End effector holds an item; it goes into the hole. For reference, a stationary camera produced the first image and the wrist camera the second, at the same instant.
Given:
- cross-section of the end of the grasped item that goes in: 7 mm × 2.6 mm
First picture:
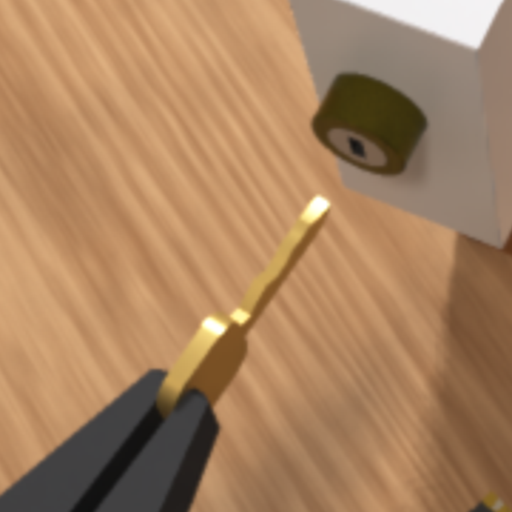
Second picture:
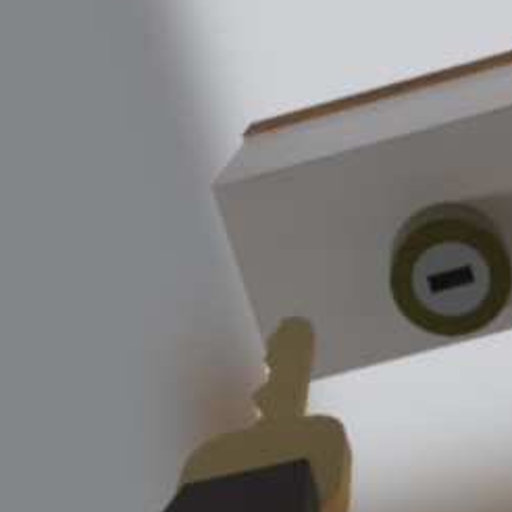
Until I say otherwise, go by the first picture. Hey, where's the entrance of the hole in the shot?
(357, 147)
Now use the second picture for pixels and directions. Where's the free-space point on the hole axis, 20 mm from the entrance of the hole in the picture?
(454, 323)
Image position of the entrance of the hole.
(450, 279)
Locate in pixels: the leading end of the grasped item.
(292, 324)
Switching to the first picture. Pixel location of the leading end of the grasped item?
(323, 202)
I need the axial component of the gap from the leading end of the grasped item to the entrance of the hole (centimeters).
2.21 cm
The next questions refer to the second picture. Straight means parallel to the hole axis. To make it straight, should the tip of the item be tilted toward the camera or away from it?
The tip should be tilted 7° away from the camera.
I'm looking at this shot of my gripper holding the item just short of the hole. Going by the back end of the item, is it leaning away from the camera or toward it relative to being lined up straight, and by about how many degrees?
Away from the camera, 7°
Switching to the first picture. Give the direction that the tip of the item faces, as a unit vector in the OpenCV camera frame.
[0.53, -0.79, 0.31]
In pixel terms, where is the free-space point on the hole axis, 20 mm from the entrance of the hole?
(312, 231)
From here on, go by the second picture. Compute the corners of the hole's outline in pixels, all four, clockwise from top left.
(426, 275), (470, 264), (475, 282), (431, 294)
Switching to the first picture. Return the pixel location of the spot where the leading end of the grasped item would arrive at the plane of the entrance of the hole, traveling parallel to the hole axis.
(375, 104)
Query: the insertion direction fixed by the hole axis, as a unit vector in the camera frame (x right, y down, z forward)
[0.42, -0.85, 0.33]
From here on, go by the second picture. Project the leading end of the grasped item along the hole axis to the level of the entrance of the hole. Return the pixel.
(307, 275)
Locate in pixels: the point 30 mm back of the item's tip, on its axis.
(271, 441)
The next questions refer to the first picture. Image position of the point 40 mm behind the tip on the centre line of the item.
(199, 379)
